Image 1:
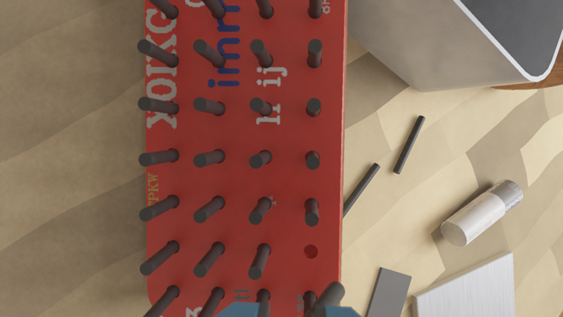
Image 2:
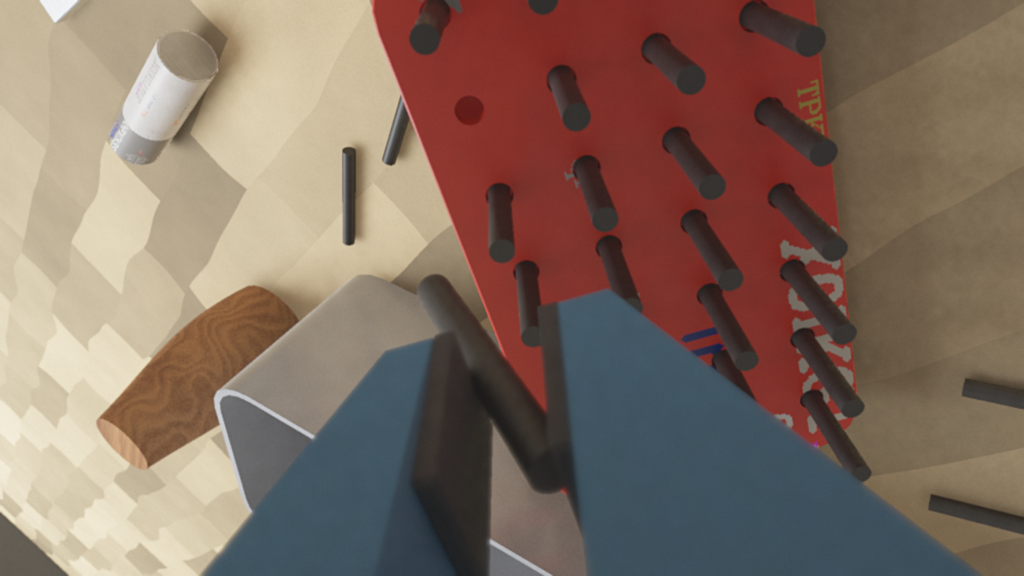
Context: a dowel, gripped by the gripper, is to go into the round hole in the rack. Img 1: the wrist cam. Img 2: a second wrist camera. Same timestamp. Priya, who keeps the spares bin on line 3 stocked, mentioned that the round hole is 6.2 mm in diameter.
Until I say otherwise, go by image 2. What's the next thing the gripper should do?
Tilt the dowel's tail end 16.9° to the left and 8.2° further from the camera, pivoting on its leading end. Shift the dowel 2.6 mm to the right and 9.9 mm nearer to the camera. Then slide it straight in.
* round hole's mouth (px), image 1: (310, 251)
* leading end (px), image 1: (336, 290)
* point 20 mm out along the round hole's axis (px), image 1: (310, 267)
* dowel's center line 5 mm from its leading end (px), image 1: (331, 297)
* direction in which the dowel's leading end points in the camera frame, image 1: [0.39, -0.05, 0.92]
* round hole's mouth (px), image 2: (469, 110)
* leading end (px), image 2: (434, 290)
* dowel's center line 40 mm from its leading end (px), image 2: (540, 451)
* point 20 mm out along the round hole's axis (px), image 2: (467, 139)
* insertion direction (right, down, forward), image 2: [-0.03, -0.48, 0.88]
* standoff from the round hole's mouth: 59.7 mm
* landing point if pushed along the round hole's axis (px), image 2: (452, 155)
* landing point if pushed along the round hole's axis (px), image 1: (327, 233)

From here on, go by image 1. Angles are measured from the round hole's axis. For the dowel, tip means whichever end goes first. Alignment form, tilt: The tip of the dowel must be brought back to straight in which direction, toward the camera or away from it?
The tip must be brought back 2.1° toward the camera.

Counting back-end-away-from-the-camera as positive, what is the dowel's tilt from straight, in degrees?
-2.1 degrees
